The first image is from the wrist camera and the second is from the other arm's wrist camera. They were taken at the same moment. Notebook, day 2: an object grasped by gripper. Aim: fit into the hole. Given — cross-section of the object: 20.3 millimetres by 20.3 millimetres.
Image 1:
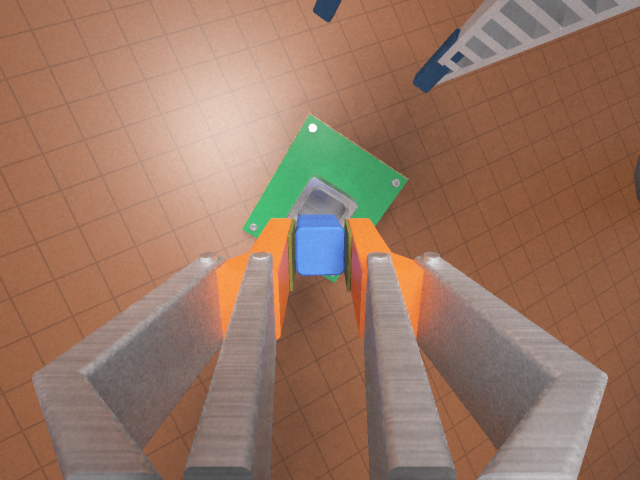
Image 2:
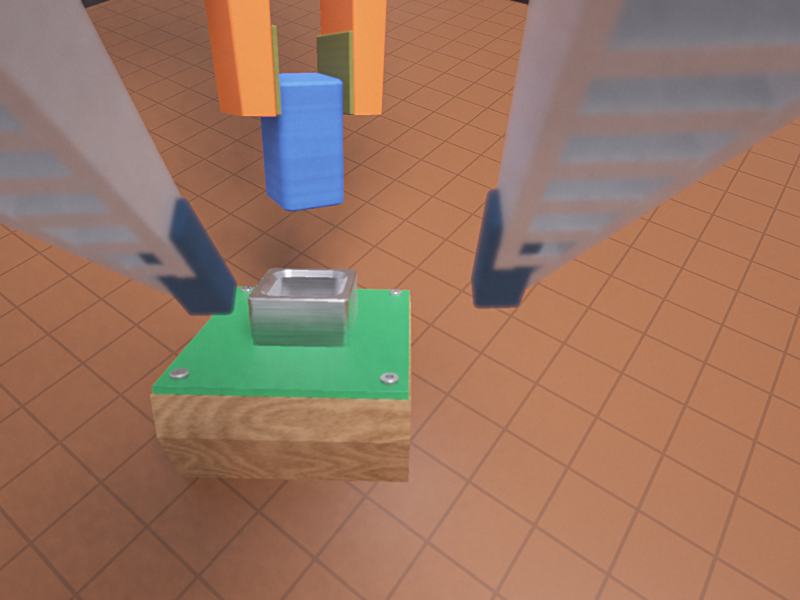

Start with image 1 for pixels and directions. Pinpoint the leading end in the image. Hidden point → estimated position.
(317, 234)
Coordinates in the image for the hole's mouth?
(321, 213)
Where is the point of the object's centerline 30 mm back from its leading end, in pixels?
(319, 248)
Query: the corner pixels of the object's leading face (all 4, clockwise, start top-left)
(298, 215), (335, 215), (335, 251), (298, 252)
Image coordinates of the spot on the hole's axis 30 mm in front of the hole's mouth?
(321, 229)
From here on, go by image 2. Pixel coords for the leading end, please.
(304, 199)
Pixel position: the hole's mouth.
(305, 282)
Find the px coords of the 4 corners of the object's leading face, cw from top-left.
(266, 195), (319, 188), (344, 204), (288, 212)
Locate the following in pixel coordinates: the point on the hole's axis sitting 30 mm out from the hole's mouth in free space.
(301, 191)
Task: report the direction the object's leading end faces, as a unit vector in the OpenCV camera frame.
[-0.04, 0.88, 0.47]
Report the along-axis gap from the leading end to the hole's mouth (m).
0.0268 m
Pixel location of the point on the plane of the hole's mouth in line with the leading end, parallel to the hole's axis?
(308, 278)
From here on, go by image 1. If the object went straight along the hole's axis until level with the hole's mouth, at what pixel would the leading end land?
(317, 219)
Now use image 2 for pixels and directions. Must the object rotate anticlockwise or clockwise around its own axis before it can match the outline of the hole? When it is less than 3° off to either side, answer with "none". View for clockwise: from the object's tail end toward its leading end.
clockwise
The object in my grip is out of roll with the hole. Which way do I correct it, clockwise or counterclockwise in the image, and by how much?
Clockwise, by 32°.
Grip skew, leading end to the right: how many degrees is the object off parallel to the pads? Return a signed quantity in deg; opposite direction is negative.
3
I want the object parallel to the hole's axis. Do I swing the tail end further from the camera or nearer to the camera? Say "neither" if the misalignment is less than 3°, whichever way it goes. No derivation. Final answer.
further
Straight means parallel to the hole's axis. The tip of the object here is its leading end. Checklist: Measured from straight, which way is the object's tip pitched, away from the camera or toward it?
The tip is pitched 7° away from the camera.
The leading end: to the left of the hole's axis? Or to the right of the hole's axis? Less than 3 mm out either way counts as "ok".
ok
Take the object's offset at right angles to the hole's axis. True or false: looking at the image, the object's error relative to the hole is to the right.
True
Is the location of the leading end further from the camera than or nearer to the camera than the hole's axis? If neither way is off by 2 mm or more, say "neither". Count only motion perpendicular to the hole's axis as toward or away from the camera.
further
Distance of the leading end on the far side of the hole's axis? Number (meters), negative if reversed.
0.0039
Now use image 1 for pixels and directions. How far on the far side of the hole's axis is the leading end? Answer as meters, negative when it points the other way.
0.0033
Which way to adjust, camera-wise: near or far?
Near.
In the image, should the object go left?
No
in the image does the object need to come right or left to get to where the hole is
right
